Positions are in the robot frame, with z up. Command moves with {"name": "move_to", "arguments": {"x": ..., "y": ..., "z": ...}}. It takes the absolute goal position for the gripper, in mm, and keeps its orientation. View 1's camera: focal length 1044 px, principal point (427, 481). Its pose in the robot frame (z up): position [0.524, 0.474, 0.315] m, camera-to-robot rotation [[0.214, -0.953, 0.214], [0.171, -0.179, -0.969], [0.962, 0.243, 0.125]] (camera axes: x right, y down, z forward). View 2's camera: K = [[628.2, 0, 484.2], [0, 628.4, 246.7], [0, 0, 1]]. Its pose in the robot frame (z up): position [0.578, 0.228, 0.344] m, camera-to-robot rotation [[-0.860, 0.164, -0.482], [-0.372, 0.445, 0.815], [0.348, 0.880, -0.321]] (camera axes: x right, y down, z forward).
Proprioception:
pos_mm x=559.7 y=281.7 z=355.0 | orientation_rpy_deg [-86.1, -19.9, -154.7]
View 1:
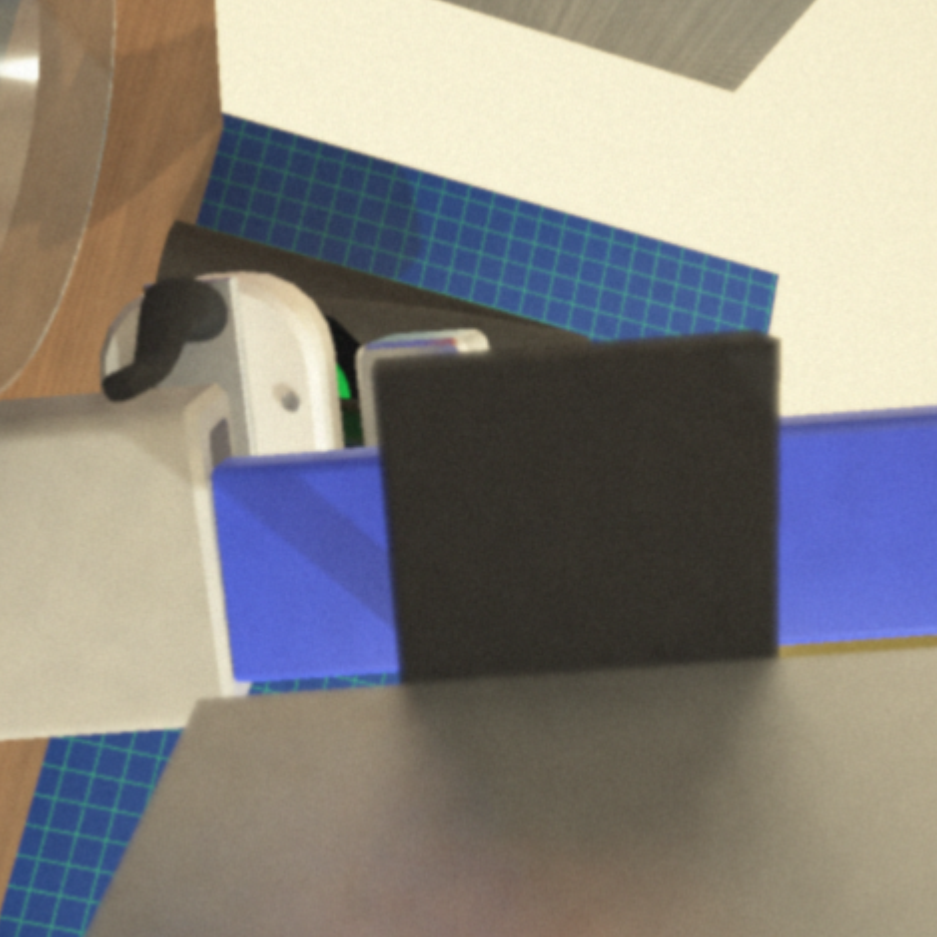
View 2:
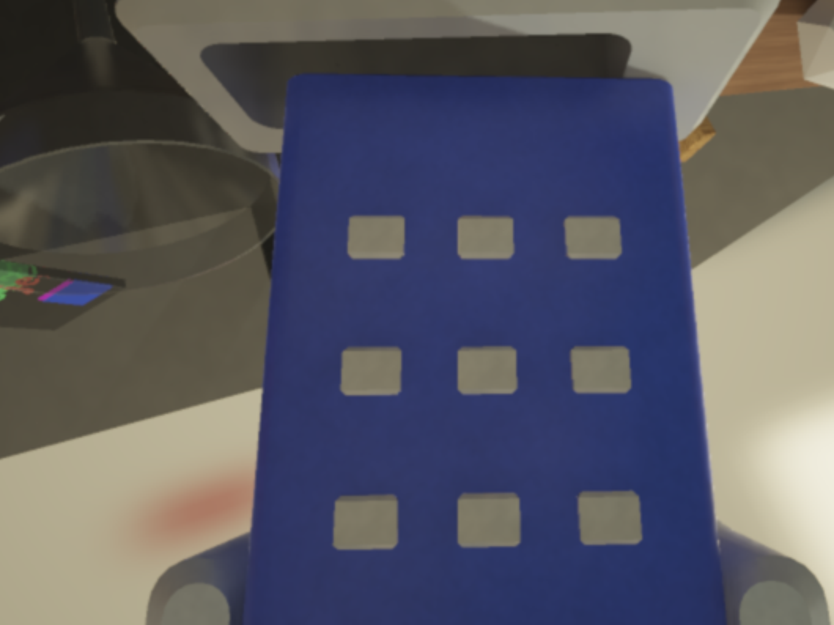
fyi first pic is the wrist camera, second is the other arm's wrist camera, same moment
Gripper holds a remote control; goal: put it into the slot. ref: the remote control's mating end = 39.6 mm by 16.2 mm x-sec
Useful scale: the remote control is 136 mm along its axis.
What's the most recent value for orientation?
[-86.1, -19.9, -154.7]
